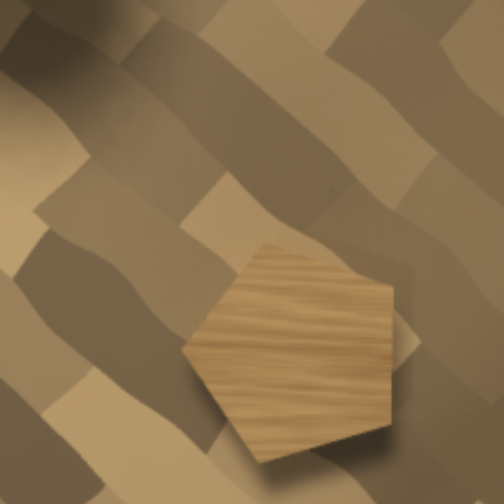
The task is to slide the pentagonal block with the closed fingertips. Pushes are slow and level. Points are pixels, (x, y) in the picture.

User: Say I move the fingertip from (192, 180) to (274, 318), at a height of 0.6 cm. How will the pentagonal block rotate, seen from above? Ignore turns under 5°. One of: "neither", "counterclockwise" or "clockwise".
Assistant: neither
